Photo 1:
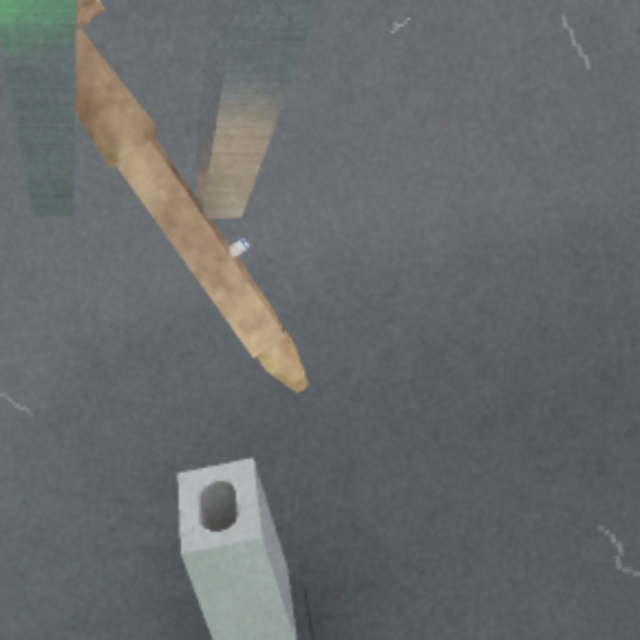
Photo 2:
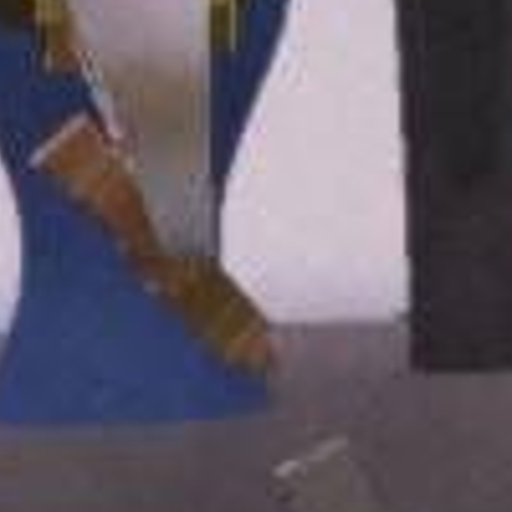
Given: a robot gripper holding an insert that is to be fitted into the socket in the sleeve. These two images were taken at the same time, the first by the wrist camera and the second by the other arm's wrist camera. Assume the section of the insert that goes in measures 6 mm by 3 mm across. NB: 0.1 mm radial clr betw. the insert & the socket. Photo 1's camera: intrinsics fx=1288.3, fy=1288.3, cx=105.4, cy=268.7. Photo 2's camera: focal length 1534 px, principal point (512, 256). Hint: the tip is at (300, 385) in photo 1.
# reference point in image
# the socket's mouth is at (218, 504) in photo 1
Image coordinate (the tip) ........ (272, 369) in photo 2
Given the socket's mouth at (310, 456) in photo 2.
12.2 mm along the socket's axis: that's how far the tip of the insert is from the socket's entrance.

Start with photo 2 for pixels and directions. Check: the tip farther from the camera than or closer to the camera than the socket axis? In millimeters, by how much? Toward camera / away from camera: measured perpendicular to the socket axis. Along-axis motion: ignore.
9.9 mm farther
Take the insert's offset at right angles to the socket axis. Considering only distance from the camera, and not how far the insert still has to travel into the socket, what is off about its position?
It is too far from the camera
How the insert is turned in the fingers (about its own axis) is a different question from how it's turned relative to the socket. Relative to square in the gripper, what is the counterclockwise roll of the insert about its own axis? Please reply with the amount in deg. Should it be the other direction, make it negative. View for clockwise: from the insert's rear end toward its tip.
-3
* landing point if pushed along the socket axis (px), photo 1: (330, 492)
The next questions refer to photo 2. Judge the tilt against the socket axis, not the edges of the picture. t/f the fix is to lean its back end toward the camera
false
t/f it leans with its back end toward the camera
true
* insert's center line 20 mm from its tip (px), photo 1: (160, 184)
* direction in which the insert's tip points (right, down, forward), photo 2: [0.52, 0.69, 0.50]
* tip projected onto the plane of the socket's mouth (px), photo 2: (308, 444)
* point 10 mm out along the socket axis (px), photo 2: (279, 392)
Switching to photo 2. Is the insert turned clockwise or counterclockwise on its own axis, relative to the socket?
counterclockwise
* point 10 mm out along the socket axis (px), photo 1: (189, 419)
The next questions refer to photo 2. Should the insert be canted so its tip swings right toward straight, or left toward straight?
Left
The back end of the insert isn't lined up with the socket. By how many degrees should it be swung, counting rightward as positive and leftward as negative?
+15°
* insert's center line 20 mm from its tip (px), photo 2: (184, 274)
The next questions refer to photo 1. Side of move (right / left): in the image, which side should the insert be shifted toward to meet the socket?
Left
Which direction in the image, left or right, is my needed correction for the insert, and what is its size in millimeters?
Left, 9.6 mm
